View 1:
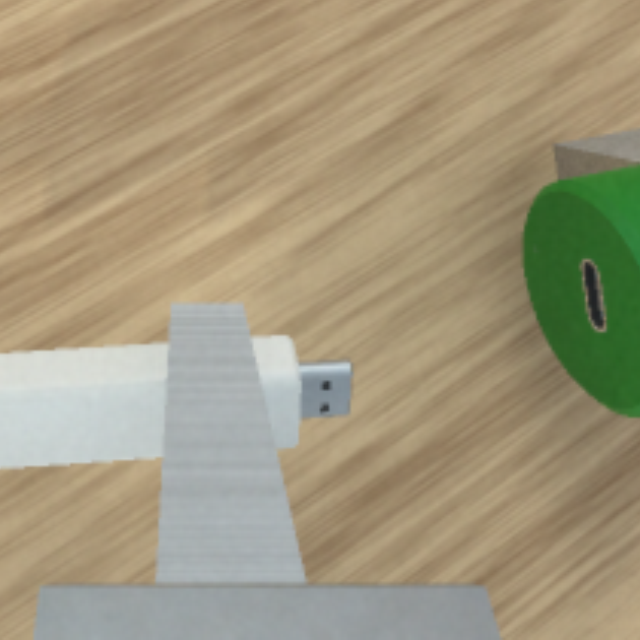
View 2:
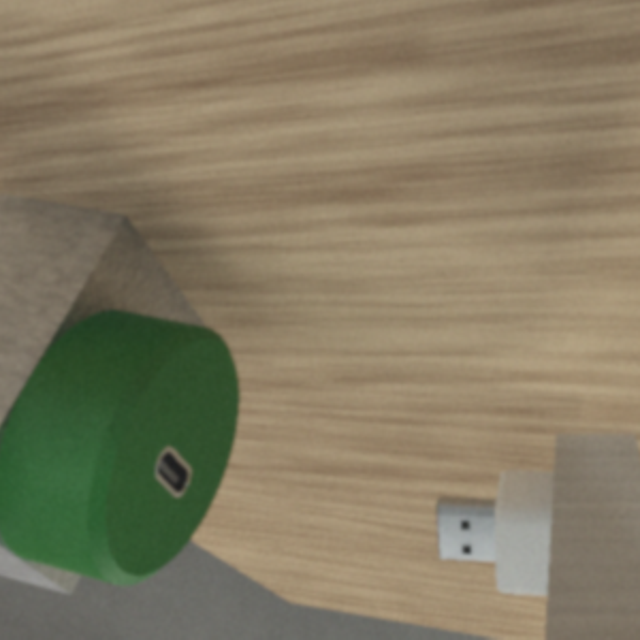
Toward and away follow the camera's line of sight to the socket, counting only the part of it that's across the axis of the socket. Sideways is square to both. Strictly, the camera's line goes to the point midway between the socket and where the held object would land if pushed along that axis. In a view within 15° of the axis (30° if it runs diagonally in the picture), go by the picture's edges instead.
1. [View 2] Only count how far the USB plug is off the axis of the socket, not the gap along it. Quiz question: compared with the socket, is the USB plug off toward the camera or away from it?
Toward it

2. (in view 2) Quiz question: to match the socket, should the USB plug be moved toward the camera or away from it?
Away from it

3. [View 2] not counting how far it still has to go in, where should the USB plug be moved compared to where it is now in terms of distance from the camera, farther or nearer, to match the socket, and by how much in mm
farther, 4.1 mm

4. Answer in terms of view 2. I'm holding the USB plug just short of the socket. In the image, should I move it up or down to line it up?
down

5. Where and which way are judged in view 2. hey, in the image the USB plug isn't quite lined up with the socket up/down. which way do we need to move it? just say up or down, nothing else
down

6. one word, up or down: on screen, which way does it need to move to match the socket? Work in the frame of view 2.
down

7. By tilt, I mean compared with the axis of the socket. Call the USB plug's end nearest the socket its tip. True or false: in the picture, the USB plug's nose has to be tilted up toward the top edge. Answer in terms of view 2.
True

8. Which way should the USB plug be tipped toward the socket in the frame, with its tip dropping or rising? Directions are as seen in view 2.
rising

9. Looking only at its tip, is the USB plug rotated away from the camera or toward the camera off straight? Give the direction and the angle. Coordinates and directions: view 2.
Toward the camera, 7°

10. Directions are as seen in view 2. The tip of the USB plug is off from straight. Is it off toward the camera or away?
toward
